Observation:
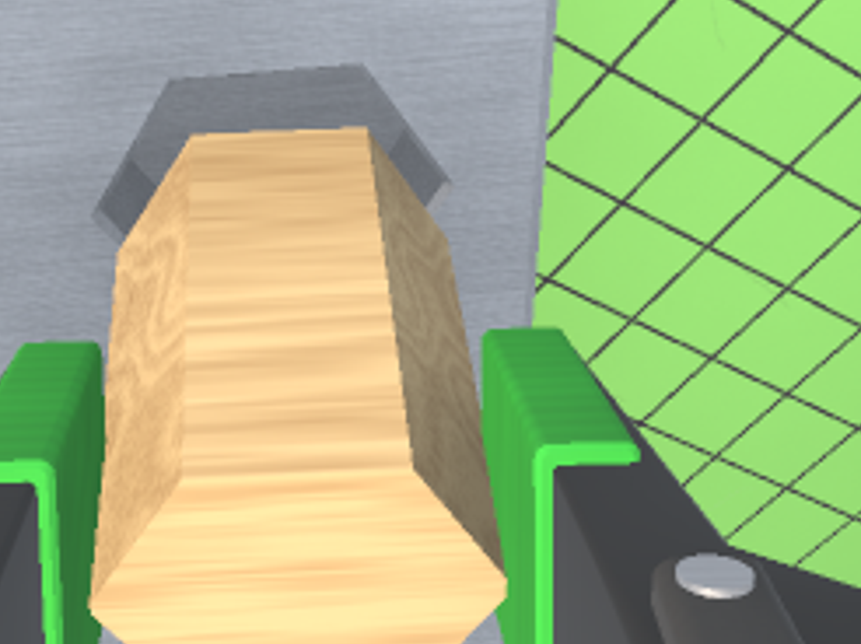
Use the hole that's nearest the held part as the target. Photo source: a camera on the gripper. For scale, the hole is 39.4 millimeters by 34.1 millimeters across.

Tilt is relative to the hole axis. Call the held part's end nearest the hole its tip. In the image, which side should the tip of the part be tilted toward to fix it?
Left

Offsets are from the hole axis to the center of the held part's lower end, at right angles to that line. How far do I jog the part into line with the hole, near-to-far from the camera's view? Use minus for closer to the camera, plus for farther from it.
-6.0 mm

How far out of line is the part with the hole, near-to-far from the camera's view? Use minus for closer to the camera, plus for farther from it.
+6.0 mm
